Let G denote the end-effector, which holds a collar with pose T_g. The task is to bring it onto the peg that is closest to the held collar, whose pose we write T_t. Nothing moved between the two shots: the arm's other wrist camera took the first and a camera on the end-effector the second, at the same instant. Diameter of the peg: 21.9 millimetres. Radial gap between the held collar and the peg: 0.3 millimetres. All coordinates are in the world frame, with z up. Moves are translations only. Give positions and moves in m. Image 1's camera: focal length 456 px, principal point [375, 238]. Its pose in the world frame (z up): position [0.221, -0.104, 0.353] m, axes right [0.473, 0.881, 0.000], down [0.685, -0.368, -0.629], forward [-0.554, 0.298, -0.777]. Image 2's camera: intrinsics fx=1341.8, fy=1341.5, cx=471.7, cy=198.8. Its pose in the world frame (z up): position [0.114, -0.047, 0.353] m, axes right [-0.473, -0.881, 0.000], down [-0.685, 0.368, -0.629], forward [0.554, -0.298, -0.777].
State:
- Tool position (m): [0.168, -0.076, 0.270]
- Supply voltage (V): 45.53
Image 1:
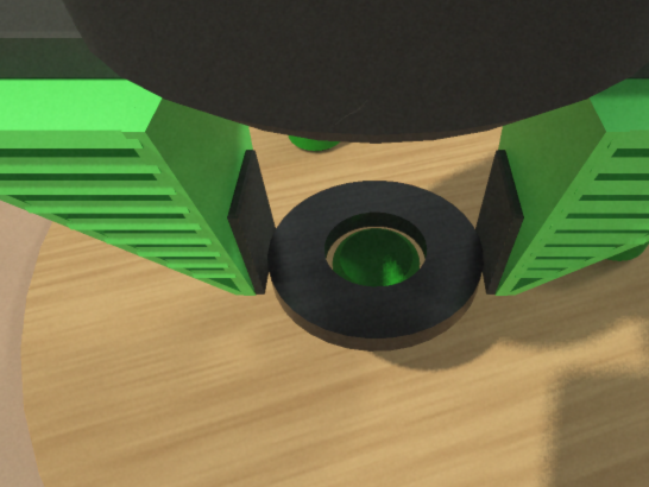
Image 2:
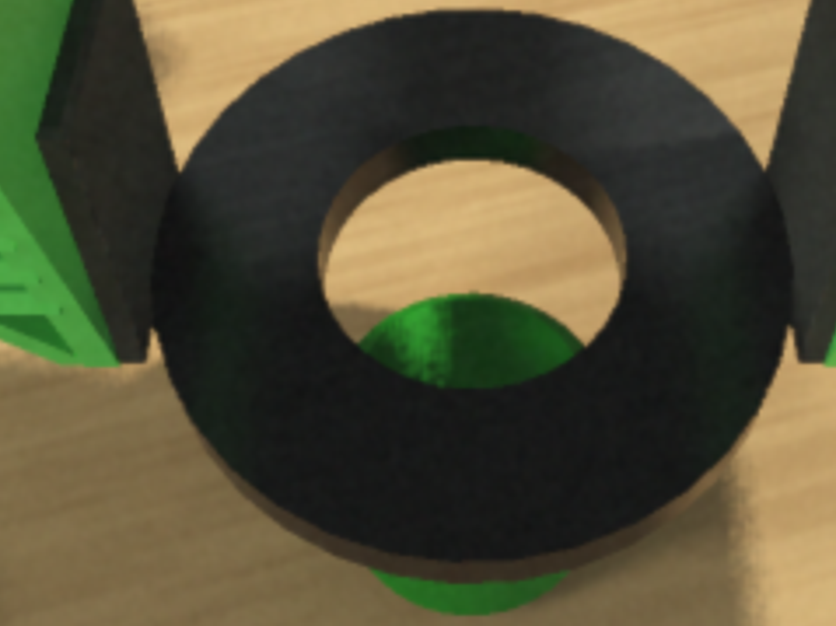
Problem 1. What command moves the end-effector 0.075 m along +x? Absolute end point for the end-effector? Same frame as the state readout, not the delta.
[0.243, -0.076, 0.270]
